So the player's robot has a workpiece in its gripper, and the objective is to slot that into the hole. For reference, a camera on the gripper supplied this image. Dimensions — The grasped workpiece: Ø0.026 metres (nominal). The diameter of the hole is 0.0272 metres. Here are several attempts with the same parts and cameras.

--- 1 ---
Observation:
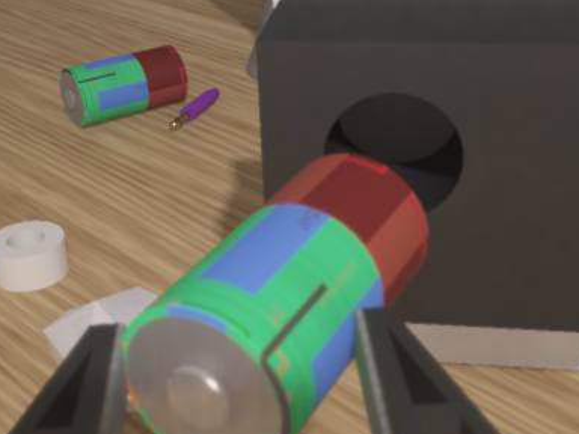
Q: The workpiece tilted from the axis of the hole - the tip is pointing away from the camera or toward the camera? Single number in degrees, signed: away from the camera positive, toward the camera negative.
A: -2.4
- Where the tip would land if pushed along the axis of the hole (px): x=367, y=156

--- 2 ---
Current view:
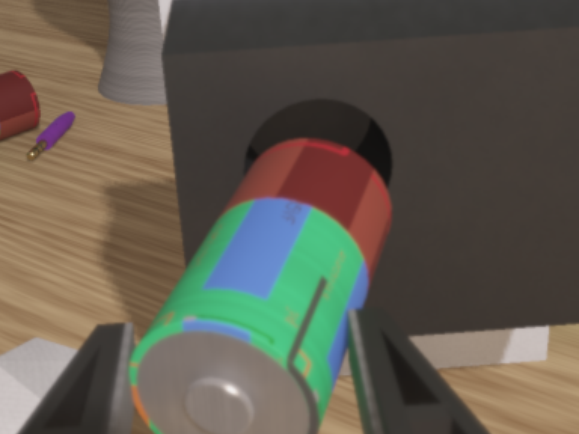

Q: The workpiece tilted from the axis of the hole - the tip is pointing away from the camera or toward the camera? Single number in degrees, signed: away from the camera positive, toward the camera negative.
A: -0.9

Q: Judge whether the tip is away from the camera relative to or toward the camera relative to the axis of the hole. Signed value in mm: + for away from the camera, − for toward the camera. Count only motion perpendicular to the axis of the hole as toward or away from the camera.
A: 1
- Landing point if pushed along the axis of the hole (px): x=311, y=176

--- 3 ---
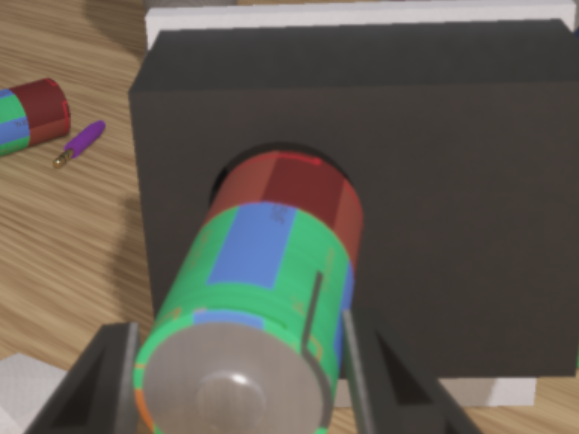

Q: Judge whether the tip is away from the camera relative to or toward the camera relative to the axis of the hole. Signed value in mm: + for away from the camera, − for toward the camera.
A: -2
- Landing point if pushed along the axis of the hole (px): x=289, y=199

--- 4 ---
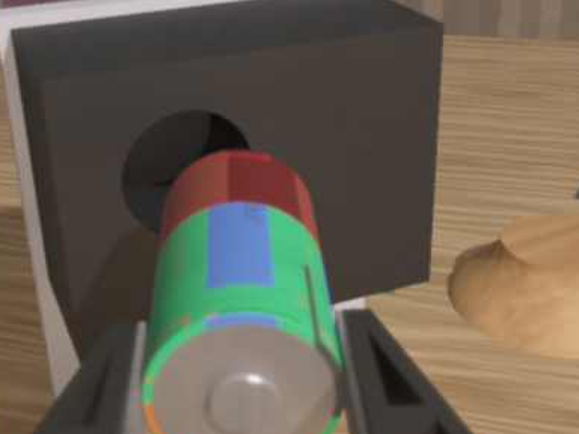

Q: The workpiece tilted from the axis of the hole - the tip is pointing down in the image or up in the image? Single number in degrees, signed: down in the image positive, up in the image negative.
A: -1.2

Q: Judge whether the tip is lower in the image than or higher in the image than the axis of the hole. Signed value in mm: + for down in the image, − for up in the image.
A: -2
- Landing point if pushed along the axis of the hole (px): x=193, y=164

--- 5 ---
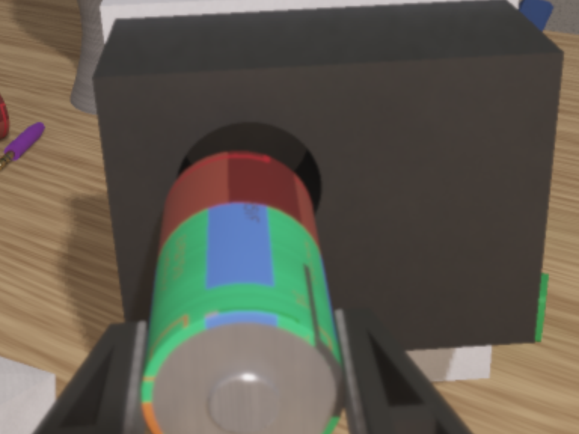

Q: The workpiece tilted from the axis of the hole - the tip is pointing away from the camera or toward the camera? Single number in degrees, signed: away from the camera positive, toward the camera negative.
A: 0.0

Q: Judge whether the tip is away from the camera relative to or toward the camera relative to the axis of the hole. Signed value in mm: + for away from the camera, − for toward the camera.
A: 0
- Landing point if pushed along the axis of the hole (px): x=237, y=191

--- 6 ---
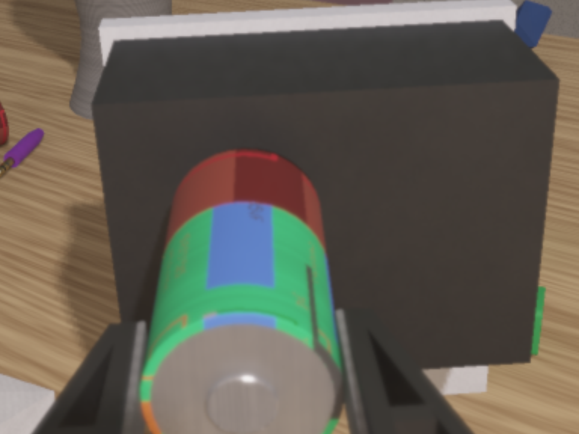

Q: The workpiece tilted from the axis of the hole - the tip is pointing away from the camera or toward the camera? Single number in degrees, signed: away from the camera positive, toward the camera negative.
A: 0.0

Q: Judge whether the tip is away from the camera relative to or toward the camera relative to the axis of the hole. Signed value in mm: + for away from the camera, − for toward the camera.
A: -5
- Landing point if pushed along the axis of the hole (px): x=244, y=190

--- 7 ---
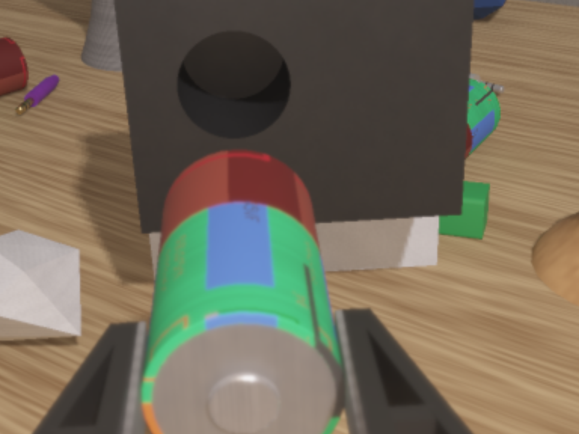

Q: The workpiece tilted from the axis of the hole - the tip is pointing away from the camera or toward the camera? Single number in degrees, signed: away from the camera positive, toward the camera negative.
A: 0.0

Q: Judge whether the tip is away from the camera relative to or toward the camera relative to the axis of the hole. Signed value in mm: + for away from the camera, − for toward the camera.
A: 0
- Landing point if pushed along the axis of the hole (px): x=234, y=86

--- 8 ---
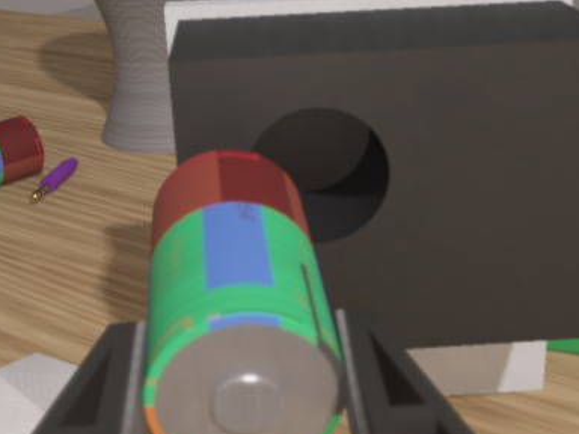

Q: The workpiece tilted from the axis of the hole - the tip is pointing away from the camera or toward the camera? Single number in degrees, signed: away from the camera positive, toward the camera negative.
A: -5.2

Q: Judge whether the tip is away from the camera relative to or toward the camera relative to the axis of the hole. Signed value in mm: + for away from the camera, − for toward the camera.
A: 0
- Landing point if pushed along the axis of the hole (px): x=227, y=189
